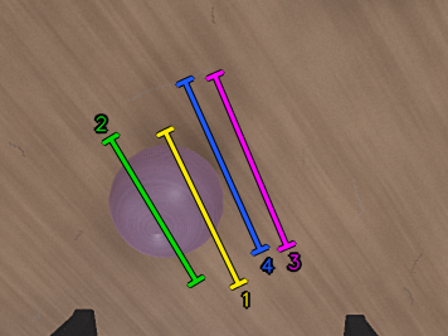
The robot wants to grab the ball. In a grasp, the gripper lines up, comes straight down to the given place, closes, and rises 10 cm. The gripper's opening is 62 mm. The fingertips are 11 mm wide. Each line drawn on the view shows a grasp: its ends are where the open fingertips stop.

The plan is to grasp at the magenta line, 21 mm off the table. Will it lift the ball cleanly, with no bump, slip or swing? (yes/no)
no
